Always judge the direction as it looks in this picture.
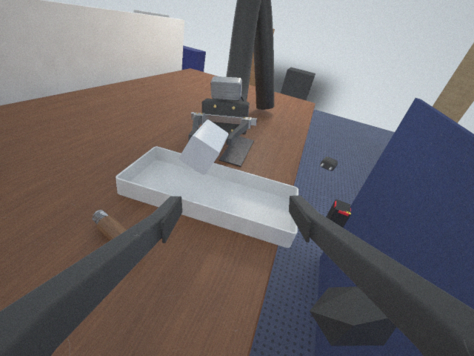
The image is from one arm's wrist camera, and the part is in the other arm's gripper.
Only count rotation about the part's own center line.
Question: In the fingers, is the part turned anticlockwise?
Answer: No
